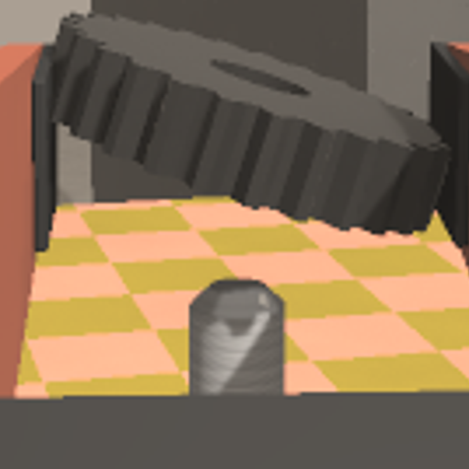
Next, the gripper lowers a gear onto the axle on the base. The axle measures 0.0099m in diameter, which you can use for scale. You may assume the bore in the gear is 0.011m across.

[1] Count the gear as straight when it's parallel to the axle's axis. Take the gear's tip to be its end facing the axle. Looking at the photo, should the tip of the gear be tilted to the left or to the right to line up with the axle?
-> To the right.
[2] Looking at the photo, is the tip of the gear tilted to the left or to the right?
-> To the left.
